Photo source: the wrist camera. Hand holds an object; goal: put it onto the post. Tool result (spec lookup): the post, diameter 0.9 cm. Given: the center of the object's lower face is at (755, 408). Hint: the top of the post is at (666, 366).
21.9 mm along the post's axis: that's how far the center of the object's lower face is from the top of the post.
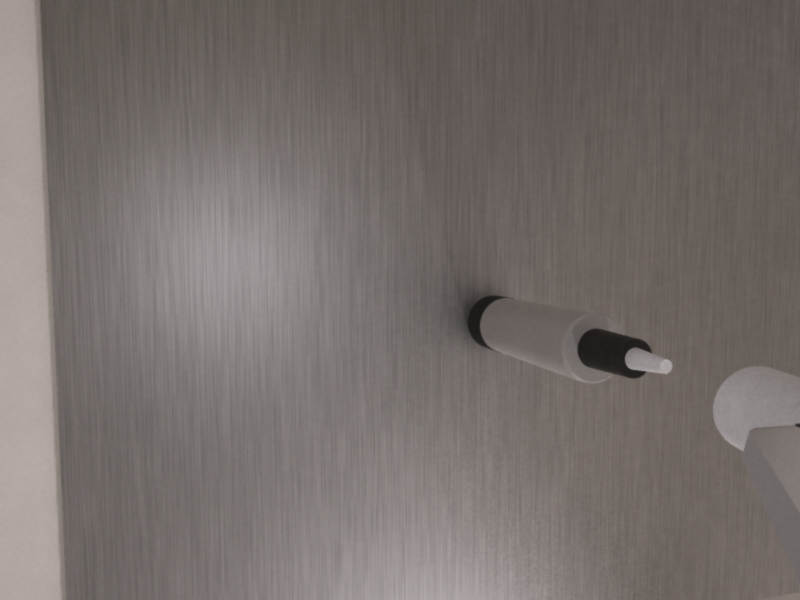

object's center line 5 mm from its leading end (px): (773, 416)
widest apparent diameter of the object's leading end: 87 px
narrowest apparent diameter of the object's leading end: 83 px
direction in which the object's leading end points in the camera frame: [0.01, -0.08, 1.00]
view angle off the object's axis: 30.8 degrees
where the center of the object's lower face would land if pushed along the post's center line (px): (663, 381)
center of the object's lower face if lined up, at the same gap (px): (758, 390)
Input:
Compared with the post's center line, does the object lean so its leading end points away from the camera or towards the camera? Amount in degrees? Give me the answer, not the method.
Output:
away, 14.4 degrees
